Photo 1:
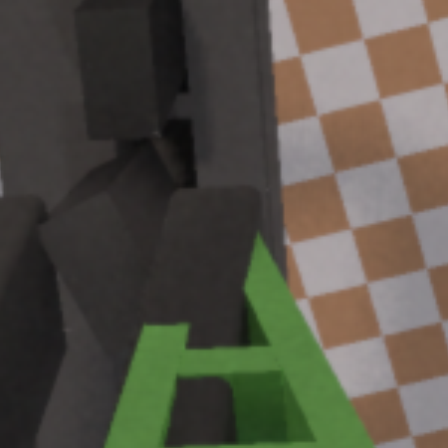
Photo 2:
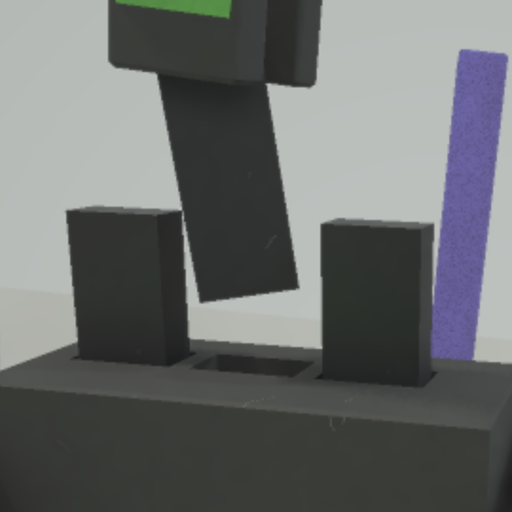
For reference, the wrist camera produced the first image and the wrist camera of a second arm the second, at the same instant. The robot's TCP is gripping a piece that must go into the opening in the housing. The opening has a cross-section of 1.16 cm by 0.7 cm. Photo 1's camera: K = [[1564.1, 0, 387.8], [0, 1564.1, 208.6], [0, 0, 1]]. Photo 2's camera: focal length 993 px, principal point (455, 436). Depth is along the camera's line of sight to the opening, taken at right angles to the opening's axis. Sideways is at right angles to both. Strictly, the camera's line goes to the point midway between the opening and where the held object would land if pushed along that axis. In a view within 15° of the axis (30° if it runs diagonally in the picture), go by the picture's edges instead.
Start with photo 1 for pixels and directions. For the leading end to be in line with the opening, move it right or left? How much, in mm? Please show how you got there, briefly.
Leading end at (150, 206), opening at (158, 182)
Gap along the axis ≈ 7.6 mm
Pushed straight in, it lands at (161, 178)
Its miss has a component of 1.9 px right
Scale that way ≈ 11.35 px/mm
Offset = 1.9 / 11.35 = 0.2 mm
=> left, 0.2 mm
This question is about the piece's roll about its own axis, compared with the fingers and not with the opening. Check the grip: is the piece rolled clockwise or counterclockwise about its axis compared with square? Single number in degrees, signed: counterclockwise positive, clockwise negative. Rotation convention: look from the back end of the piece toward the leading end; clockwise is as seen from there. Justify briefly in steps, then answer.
Across its leading end, its midline runs from (121, 154) to (180, 259)
Square in the fingers, that would run from (146, 147) to (155, 265)
So it's rolled about 25° counterclockwise
=> 25
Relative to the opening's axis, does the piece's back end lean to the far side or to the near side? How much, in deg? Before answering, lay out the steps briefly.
Leading end at (150, 206)
20 mm back along its center line: (119, 255)
If it were straight, that would be at (116, 297)
The difference has a component of 38.8 px to the near side
At about 12.83 px/mm, that's 38.8 / 12.83 = 3.0 mm
Its back end leans asin(3.0 / 20) = 9° that way, so its leading end points to the far side
=> near side, 9°
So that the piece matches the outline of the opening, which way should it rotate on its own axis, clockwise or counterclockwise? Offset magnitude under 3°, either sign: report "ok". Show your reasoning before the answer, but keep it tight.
Across its leading end, its midline runs from (121, 154) to (180, 259)
Matched to the opening, that would run from (146, 147) to (155, 265)
So it's rolled about 25° counterclockwise
=> clockwise
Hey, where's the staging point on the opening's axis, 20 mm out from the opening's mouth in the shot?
(127, 263)
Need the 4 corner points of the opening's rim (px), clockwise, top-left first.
(112, 121), (191, 117), (202, 241), (125, 244)
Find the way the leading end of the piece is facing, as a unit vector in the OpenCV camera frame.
[-0.04, -0.18, 0.98]
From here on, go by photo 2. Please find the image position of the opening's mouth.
(253, 365)
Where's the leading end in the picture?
(249, 293)
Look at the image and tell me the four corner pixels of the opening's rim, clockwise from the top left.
(188, 368), (217, 353), (315, 361), (293, 377)
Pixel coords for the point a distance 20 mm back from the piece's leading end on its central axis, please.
(214, 94)
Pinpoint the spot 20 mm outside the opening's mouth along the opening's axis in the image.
(246, 172)
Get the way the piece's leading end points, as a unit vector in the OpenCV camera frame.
[0.12, 0.96, 0.26]
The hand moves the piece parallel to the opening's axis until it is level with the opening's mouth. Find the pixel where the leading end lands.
(252, 364)
